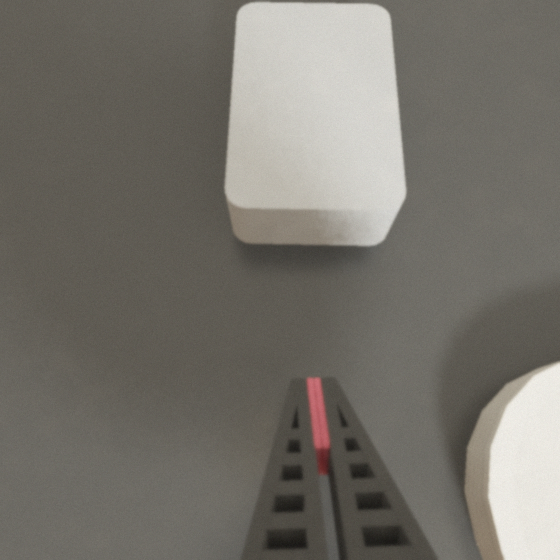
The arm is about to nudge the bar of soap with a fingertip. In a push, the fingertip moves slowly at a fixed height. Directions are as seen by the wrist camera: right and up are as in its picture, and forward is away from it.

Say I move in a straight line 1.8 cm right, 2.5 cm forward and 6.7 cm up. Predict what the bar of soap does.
It slides, and turns counterclockwise by about 10° (seen from above).

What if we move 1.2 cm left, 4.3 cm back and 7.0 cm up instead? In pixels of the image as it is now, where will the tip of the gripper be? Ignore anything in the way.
[264, 73]

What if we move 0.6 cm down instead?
[313, 411]
